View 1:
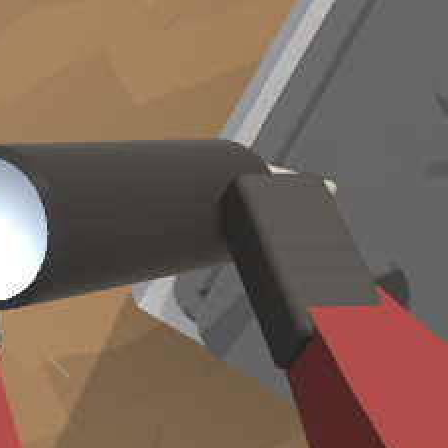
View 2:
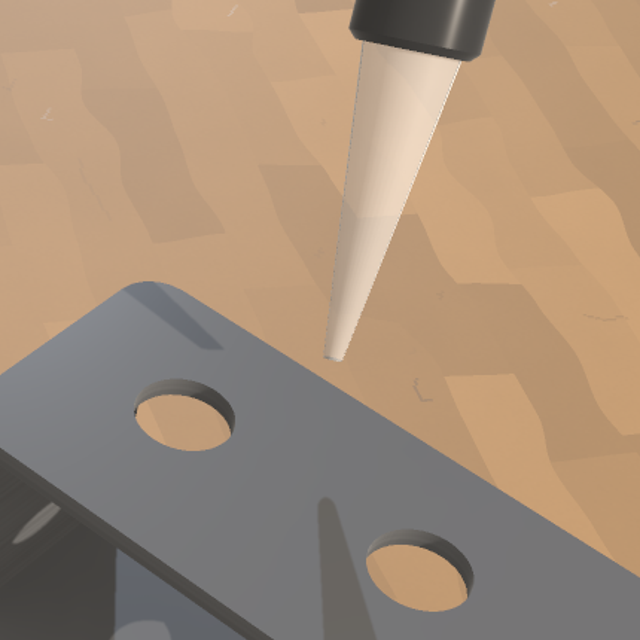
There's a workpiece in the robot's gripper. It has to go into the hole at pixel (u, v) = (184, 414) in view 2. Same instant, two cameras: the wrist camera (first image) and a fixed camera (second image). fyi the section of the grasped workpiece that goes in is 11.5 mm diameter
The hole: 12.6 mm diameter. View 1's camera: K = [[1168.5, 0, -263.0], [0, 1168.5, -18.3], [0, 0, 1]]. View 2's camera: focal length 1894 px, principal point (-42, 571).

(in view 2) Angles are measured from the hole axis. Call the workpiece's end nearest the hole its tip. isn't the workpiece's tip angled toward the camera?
yes
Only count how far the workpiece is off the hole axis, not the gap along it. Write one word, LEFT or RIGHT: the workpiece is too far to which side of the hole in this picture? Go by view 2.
RIGHT
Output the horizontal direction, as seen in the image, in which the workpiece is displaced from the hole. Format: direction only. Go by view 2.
right
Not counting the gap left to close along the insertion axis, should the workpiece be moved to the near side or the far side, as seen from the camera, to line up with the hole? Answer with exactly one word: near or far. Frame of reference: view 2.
near
